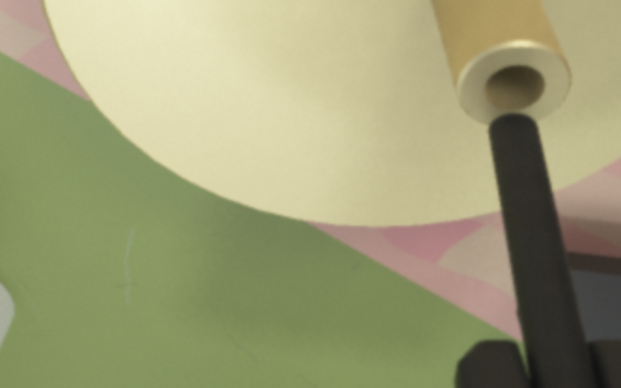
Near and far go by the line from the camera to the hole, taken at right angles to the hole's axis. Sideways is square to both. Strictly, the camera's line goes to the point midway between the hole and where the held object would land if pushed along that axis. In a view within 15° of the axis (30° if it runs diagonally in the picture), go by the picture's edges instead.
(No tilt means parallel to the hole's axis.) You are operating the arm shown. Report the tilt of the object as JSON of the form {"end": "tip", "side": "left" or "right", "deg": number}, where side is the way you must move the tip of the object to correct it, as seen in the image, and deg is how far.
{"end": "tip", "side": "left", "deg": 5.3}
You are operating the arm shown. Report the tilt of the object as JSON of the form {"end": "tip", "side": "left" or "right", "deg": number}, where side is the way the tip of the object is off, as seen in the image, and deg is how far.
{"end": "tip", "side": "right", "deg": 5.3}
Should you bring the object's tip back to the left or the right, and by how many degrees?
The left, 5.3°
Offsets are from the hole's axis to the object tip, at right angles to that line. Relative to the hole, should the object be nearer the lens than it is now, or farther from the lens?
Nearer
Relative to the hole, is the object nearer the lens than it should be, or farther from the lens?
Farther
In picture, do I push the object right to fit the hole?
Yes
